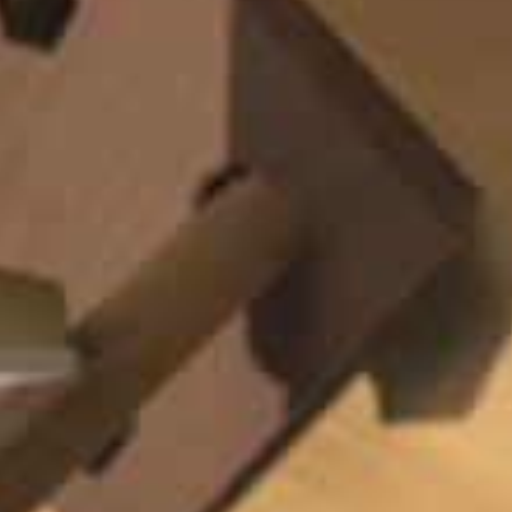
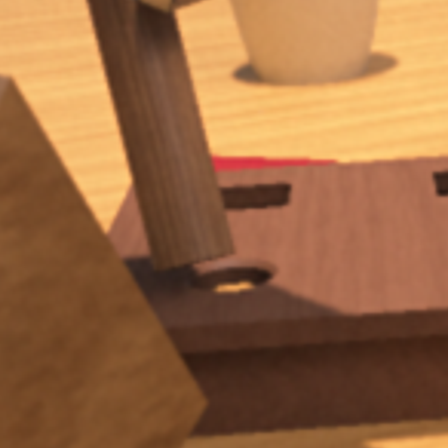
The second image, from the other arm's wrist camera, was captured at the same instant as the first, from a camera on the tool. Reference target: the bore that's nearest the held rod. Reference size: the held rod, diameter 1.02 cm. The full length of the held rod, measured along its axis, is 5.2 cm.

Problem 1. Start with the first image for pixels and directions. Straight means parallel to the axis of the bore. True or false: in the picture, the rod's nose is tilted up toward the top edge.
True
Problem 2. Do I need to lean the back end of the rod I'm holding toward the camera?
Yes.
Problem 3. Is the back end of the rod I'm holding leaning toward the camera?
No.
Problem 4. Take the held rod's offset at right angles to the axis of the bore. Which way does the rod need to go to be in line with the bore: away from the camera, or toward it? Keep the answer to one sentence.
It needs to go away from the camera.
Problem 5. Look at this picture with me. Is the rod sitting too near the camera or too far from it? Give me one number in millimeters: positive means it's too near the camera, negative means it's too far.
+6 mm
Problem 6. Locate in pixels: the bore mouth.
(233, 220)
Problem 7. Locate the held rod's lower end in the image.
(262, 221)
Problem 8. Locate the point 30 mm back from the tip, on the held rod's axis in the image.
(77, 395)
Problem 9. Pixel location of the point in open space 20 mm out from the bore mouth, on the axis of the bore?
(117, 263)
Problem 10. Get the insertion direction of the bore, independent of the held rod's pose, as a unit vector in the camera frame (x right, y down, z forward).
[0.61, -0.38, 0.70]
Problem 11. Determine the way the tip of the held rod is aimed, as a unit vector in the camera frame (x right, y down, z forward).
[0.61, -0.65, 0.45]
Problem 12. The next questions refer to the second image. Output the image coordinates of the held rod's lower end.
(195, 262)
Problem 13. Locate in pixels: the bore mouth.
(231, 274)
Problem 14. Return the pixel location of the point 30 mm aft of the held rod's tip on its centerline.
(135, 25)
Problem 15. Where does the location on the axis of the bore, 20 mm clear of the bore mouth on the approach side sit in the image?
(214, 120)
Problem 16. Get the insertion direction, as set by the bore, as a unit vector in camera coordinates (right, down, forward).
[0.06, 0.93, 0.36]
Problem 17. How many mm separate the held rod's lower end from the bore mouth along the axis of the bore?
3 mm
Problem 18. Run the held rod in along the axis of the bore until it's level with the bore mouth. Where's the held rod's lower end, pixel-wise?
(198, 289)
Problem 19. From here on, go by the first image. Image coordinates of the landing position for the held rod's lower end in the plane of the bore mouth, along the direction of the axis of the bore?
(280, 214)
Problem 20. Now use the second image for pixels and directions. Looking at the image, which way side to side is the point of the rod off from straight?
Right
